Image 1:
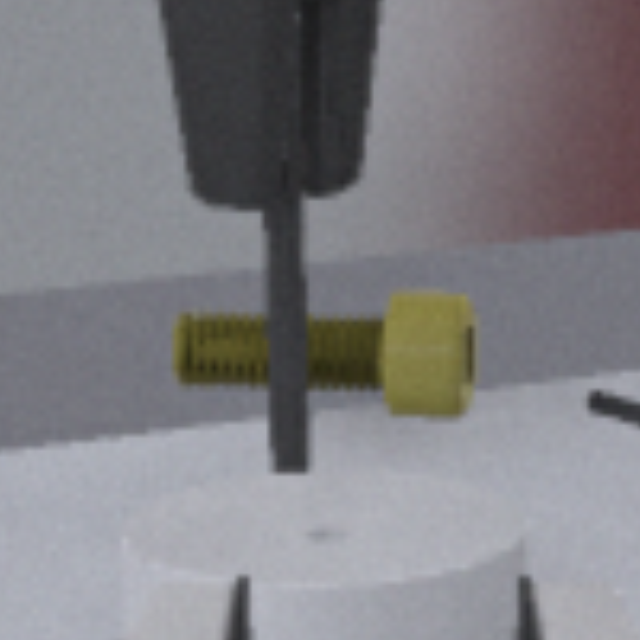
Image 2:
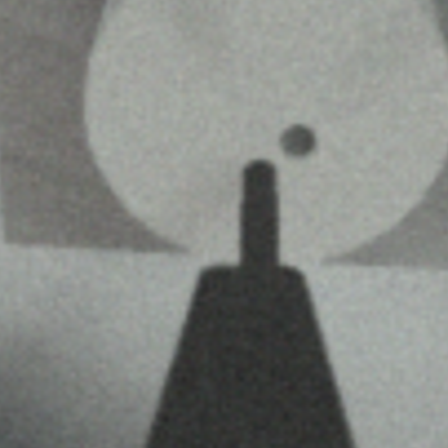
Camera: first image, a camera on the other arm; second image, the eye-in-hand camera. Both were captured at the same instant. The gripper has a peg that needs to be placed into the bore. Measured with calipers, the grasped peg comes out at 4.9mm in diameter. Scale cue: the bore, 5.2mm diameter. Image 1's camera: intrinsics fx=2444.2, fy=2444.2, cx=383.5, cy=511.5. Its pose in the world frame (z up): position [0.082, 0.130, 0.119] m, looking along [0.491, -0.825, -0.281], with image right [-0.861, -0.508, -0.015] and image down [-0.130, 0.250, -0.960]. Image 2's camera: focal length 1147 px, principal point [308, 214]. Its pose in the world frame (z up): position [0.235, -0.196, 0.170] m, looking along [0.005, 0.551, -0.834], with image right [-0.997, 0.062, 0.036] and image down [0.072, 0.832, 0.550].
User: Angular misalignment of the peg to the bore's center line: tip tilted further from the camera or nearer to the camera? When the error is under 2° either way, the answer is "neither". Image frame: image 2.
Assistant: neither
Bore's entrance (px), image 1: [329, 534]
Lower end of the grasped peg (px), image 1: [290, 469]
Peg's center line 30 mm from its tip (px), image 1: [284, 230]
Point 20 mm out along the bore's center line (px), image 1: [325, 377]
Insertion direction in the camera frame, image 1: [0.02, 0.96, 0.28]
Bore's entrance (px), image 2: [297, 142]
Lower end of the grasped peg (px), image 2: [259, 174]
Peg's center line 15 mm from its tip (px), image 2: [259, 238]
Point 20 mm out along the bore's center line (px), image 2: [302, 222]
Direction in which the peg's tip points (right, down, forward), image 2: [-0.04, -0.55, 0.83]
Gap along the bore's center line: 7.7 mm
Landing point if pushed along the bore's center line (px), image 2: [259, 146]
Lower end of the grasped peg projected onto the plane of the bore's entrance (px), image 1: [292, 528]
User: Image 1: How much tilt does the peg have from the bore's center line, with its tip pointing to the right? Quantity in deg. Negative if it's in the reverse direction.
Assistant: 0
